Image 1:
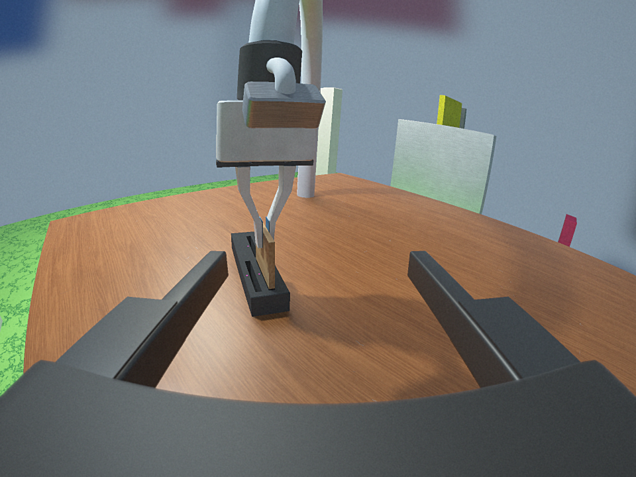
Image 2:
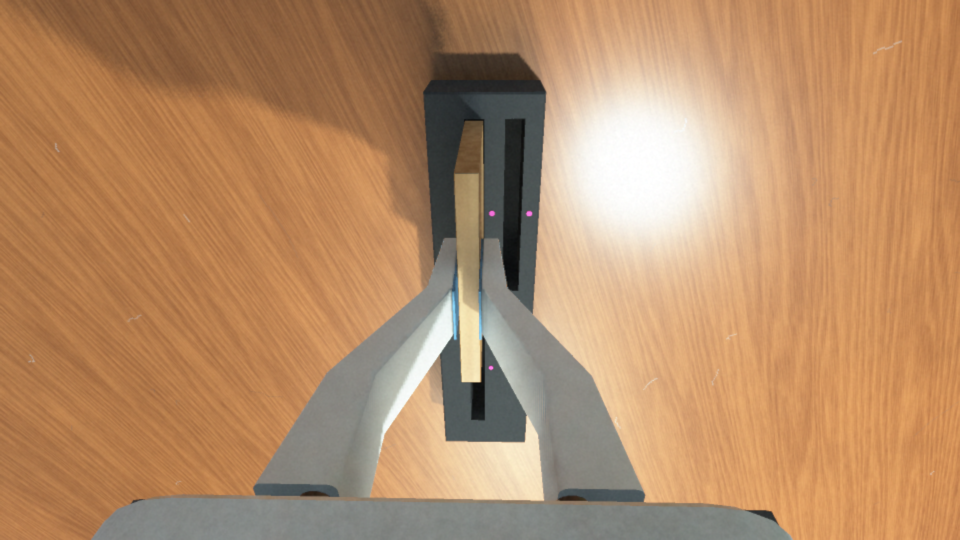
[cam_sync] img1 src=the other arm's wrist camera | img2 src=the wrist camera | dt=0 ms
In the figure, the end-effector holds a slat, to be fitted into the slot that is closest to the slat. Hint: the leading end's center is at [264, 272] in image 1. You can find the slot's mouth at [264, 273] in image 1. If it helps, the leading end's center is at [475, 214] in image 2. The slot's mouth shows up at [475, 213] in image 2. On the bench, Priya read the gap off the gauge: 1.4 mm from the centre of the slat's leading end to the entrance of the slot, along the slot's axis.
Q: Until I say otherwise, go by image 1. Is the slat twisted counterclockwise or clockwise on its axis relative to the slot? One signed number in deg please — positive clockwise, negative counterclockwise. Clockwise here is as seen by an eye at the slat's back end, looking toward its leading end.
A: 0.0
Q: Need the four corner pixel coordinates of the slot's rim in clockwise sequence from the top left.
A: [255, 260], [261, 259], [275, 289], [268, 290]
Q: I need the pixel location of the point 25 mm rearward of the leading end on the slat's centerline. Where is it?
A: [264, 252]
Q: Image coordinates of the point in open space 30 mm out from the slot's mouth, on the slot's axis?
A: [264, 249]
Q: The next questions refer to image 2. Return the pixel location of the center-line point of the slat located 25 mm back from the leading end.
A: [472, 246]
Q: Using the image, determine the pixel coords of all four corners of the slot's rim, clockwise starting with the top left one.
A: [464, 118], [484, 118], [484, 290], [468, 290]
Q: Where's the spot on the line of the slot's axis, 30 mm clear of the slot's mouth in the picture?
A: [472, 251]
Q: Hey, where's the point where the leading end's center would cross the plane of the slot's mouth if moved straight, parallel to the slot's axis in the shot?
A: [475, 212]
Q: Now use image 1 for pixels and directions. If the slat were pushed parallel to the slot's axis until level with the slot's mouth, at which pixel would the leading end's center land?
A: [264, 273]
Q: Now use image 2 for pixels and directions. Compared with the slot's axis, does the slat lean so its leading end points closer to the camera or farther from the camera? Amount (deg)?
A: 0.0 deg
